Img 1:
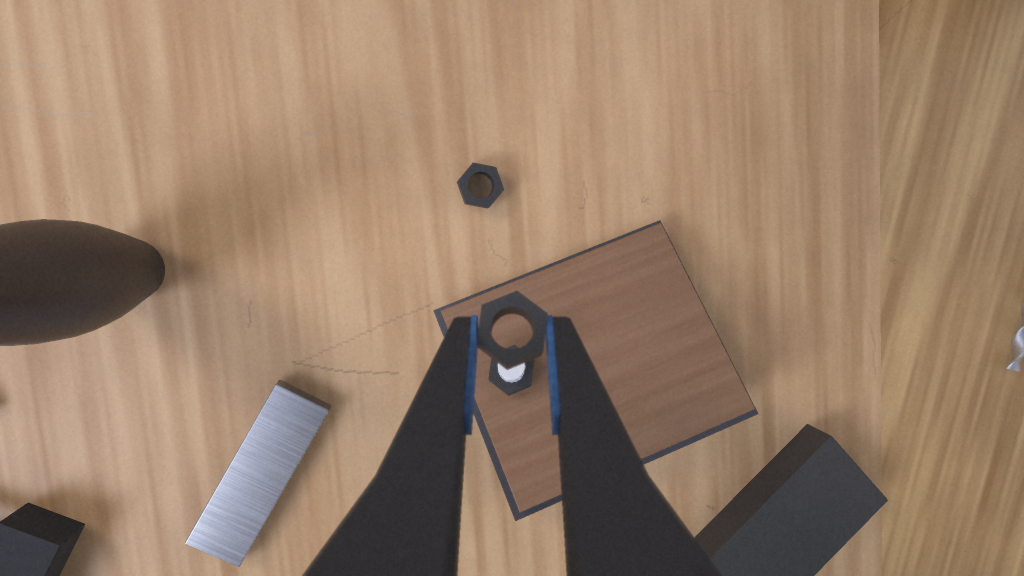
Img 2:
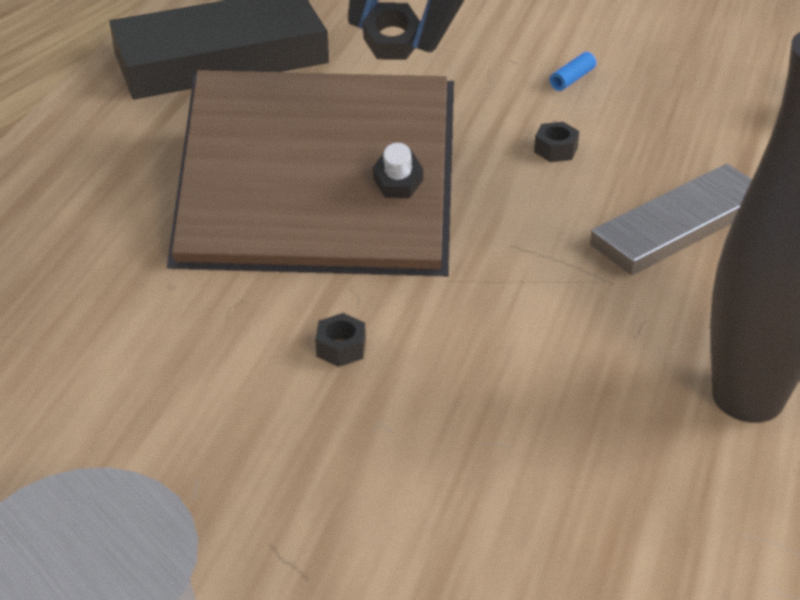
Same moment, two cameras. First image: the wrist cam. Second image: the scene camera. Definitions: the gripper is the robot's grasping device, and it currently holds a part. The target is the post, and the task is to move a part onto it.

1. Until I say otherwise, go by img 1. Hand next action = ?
It's lined up and straight, so guide it straight on.
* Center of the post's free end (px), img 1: [511, 366]
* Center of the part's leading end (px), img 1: [512, 333]
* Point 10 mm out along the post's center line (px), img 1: [511, 361]
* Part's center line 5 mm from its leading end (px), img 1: [512, 329]
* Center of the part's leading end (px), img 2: [392, 40]
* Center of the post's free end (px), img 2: [397, 153]
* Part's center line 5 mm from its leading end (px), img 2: [392, 27]
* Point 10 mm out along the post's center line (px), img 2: [396, 133]
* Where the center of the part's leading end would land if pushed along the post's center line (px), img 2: [397, 153]
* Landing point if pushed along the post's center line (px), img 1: [511, 366]
